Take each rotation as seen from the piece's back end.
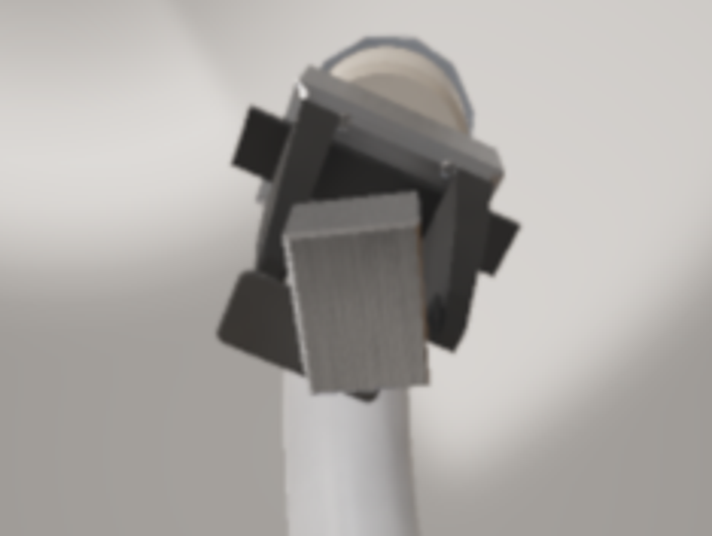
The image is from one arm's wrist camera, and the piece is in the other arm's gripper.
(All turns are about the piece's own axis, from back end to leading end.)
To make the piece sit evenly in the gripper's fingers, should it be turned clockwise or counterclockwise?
counterclockwise

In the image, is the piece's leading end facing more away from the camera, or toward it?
toward
